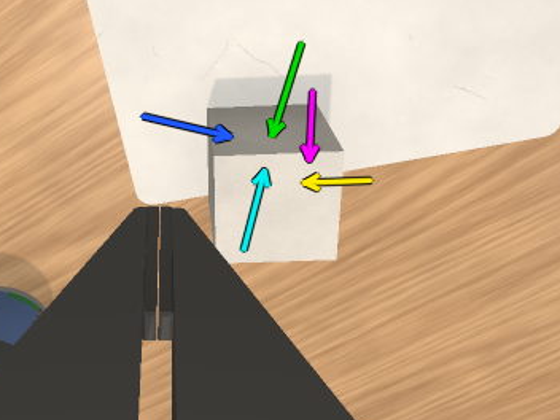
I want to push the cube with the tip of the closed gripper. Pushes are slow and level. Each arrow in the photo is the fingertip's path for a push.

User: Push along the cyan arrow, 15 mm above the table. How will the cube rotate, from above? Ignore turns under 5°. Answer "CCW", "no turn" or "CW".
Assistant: no turn
